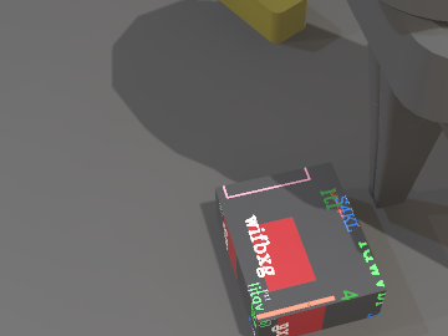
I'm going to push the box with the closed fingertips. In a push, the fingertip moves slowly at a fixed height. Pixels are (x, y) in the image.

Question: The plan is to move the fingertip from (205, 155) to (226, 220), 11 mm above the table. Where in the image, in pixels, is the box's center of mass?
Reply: (296, 250)

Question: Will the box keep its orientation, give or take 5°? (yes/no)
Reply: no
